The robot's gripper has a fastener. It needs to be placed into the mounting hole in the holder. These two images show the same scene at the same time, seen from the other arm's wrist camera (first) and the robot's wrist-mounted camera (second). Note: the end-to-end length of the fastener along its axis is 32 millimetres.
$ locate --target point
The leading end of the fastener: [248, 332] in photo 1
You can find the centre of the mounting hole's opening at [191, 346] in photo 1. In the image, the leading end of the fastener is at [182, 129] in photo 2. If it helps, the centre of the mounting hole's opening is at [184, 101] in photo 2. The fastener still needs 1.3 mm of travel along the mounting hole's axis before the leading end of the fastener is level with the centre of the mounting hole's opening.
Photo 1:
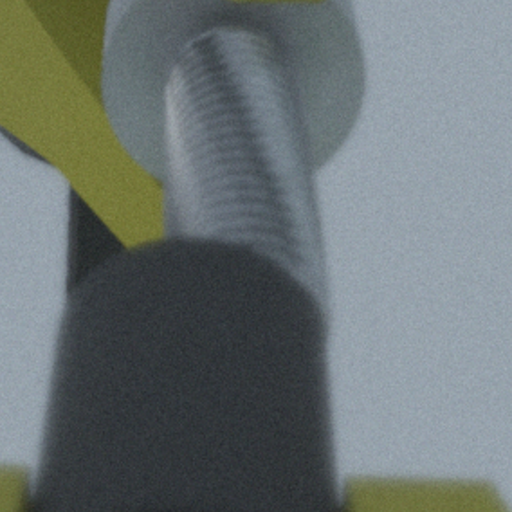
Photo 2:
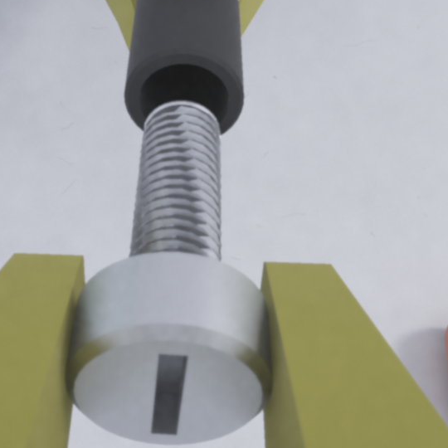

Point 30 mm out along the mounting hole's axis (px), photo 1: [201, 53]
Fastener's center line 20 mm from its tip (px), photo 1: [236, 121]
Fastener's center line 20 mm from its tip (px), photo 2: [174, 276]
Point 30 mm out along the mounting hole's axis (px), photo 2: [174, 350]
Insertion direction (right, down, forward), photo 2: [0.00, -0.71, 0.70]
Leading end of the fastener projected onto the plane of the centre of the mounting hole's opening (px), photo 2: [182, 121]
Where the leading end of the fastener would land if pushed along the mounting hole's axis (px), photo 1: [249, 348]
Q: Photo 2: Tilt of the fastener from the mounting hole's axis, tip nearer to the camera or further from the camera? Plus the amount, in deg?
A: 2° further
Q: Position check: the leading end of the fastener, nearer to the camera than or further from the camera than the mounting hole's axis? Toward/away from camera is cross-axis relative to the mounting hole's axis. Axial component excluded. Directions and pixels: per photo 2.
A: Further
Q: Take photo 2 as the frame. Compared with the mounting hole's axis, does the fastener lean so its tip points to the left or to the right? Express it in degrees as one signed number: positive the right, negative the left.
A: 0
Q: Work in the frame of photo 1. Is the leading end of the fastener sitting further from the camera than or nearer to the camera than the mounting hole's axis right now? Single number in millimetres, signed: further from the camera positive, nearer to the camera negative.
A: 0.1
